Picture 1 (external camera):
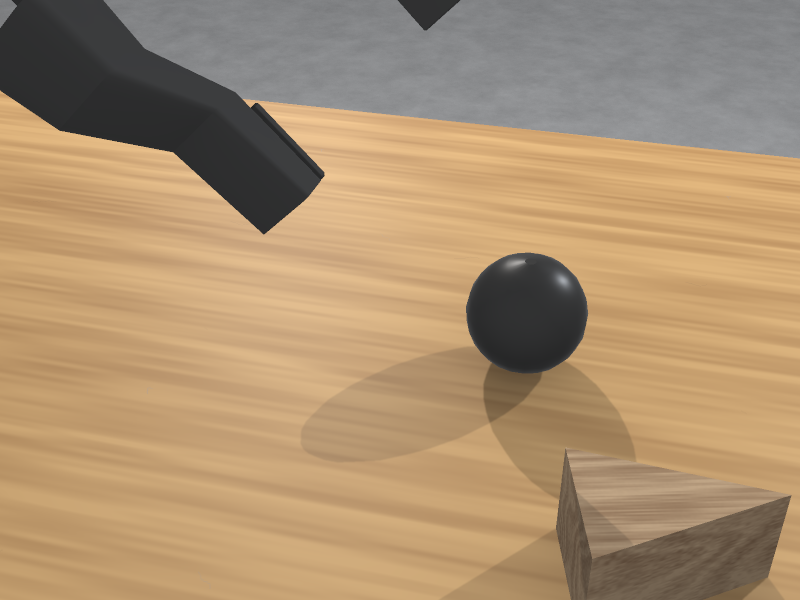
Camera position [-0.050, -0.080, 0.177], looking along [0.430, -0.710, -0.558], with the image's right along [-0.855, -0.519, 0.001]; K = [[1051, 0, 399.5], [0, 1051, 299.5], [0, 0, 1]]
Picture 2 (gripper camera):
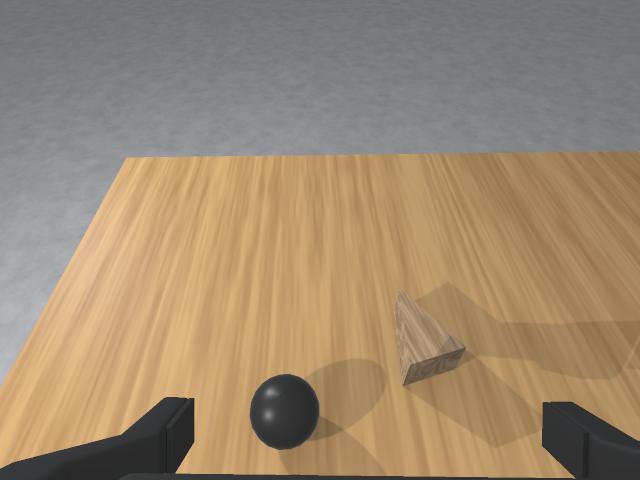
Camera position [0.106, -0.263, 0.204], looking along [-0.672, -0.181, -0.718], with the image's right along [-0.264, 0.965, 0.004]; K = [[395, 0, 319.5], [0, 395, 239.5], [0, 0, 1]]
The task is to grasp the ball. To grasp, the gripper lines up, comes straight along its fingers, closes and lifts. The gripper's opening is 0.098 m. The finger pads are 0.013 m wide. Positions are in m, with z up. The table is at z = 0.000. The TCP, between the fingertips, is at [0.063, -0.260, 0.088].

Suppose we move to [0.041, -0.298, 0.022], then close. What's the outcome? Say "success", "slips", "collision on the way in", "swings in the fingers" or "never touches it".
success

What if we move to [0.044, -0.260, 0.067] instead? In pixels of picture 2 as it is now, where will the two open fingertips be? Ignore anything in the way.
[233, 389] and [511, 392]

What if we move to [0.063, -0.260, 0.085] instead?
[197, 423] and [537, 427]

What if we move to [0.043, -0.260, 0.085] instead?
[226, 364] and [530, 367]

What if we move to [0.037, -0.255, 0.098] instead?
[242, 330] and [562, 333]

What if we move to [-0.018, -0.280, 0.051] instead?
[251, 273] and [448, 275]

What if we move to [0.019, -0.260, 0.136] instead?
[231, 195] and [595, 198]

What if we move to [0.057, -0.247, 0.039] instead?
[261, 461] and [521, 464]

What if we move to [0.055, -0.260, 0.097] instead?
[200, 382] and [550, 386]
